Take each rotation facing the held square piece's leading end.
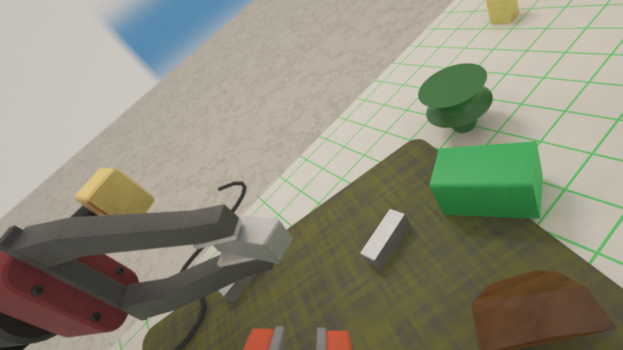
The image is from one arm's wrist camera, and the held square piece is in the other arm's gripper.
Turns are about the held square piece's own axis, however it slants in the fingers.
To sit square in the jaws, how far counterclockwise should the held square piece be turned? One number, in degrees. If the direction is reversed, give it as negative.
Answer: +6
